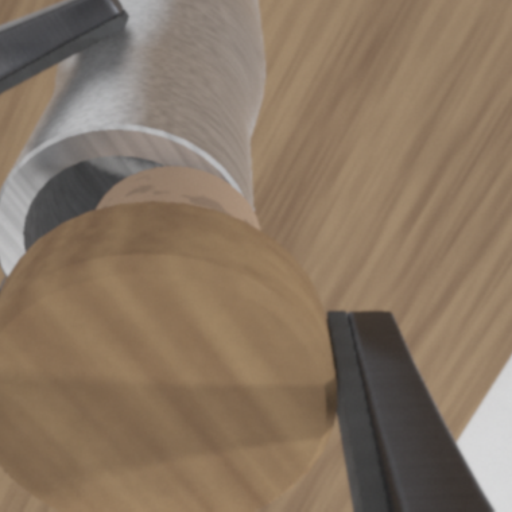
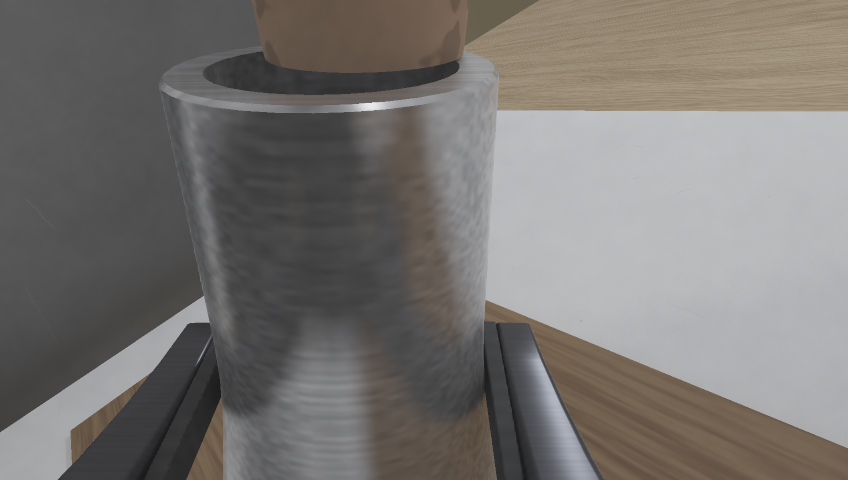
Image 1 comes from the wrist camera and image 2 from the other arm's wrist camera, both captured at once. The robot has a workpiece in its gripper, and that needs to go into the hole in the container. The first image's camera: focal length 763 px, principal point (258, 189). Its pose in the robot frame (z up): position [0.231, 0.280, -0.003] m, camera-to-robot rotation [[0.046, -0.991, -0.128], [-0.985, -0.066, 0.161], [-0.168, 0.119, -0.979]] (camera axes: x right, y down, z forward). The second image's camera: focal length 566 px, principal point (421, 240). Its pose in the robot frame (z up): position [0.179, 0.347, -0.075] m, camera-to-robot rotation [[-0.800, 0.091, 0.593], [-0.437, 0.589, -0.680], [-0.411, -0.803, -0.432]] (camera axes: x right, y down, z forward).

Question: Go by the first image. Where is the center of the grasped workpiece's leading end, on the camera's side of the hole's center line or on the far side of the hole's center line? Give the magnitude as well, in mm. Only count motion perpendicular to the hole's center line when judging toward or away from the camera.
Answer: 2 mm to the camera's side

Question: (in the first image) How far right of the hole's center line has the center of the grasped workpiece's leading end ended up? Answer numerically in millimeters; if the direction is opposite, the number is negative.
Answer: +5

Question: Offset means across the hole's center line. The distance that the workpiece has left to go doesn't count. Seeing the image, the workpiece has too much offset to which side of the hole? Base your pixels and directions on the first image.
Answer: The right

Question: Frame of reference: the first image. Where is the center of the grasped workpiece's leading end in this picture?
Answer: (175, 242)

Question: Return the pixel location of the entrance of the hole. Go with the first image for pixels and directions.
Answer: (124, 245)

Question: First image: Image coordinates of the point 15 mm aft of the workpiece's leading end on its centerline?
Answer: (164, 330)

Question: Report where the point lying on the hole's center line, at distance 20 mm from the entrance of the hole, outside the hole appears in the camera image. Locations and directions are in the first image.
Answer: (96, 371)

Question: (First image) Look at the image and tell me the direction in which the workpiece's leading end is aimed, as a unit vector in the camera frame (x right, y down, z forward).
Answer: [-0.03, -0.47, 0.88]

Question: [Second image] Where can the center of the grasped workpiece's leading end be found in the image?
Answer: (365, 52)

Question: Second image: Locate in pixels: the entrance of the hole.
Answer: (334, 65)

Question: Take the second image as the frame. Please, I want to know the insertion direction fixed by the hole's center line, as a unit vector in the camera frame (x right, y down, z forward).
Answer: [0.00, 0.89, 0.46]

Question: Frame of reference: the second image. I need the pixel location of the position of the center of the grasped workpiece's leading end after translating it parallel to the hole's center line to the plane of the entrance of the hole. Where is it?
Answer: (365, 54)

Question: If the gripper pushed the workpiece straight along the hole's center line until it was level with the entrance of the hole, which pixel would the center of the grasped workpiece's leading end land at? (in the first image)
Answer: (176, 241)
